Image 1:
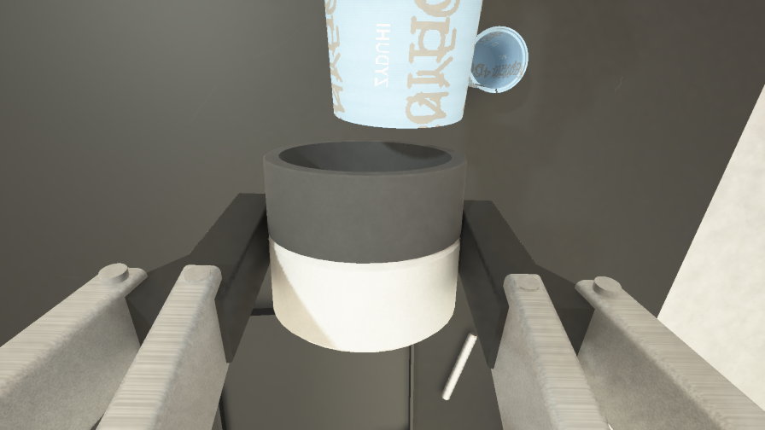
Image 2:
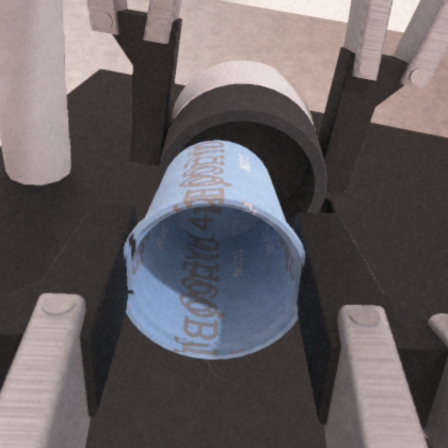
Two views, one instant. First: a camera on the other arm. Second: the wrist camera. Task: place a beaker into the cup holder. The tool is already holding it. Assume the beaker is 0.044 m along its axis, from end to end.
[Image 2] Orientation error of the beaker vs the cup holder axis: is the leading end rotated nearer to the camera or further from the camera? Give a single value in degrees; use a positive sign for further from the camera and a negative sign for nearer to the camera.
+7

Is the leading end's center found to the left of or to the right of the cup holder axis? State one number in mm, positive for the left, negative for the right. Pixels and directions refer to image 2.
+7.0

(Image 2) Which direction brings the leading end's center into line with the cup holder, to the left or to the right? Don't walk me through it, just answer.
Right

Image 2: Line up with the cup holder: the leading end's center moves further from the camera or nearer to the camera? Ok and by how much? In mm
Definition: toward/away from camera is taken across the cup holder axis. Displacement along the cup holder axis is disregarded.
Further, 4.8 mm

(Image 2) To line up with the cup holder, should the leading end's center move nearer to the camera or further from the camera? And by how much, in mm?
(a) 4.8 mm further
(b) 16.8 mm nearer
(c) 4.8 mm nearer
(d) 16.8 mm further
a

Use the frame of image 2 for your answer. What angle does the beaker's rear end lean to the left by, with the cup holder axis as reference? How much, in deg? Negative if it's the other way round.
-1

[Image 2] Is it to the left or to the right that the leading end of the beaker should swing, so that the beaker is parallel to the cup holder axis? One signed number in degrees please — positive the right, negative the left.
+1
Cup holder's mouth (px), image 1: (365, 153)
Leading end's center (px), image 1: (397, 112)
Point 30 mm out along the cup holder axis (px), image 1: (366, 24)
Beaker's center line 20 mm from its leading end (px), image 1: (401, 19)
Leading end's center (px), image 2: (217, 193)
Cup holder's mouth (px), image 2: (241, 188)
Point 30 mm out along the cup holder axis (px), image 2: (242, 251)
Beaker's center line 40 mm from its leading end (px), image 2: (213, 273)
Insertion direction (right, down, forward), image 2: [0.02, -0.58, 0.82]
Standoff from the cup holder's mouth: 10.5 mm
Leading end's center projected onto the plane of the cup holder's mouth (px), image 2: (218, 174)
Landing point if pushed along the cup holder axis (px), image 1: (396, 156)
